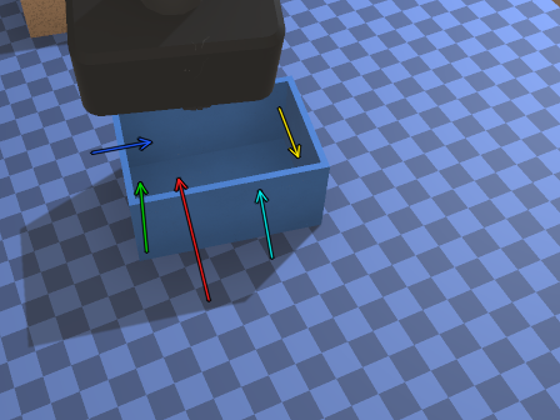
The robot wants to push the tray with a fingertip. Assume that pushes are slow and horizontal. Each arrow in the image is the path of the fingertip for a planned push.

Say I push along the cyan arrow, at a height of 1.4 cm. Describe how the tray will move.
It slides, and turns counterclockwise by about 15° (seen from above).
